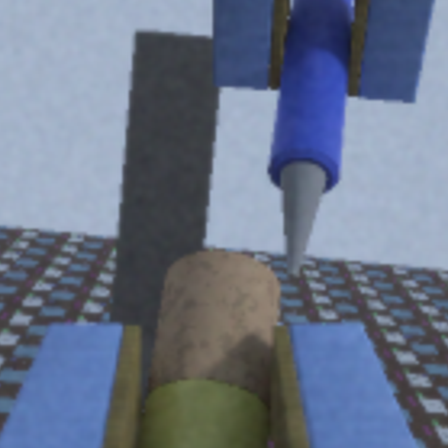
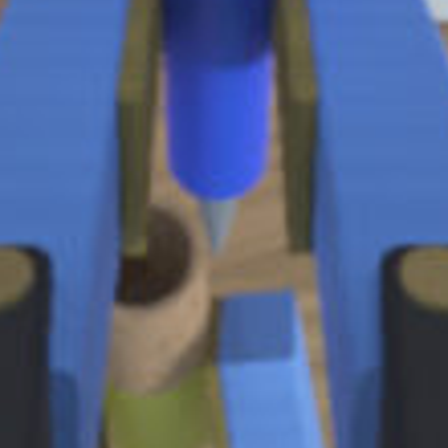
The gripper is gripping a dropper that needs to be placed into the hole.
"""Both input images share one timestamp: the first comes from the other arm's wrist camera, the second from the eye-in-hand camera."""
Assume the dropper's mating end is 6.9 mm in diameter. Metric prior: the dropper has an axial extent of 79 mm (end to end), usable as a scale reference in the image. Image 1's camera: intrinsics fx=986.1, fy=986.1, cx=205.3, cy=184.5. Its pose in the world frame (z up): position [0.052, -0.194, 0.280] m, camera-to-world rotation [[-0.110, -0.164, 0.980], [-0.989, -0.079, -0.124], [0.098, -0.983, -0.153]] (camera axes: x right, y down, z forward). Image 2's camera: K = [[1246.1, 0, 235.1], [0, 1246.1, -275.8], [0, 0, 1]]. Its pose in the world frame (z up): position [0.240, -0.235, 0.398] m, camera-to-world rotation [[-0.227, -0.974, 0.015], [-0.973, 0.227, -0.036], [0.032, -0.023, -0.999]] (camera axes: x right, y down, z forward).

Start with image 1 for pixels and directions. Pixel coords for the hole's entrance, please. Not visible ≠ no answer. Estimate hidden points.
x=222, y=283
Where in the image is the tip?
x=292, y=277
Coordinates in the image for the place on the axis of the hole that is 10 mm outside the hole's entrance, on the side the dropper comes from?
x=229, y=227
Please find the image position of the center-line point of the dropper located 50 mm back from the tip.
x=318, y=43
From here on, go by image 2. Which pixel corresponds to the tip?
x=216, y=248
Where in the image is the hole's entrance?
x=138, y=254
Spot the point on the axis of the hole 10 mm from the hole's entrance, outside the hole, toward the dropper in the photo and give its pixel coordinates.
x=132, y=209
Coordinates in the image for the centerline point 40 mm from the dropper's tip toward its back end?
x=217, y=37
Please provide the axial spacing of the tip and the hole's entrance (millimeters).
1.7 mm
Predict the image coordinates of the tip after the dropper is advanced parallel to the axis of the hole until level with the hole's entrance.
x=217, y=256
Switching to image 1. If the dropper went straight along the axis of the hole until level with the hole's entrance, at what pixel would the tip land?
x=291, y=287
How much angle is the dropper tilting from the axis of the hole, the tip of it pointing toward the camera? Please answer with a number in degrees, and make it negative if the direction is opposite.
0
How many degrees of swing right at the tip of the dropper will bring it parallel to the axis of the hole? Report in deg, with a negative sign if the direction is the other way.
2
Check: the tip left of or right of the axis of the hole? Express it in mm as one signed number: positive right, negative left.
9.4
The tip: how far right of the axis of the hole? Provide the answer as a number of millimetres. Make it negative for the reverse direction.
9.4
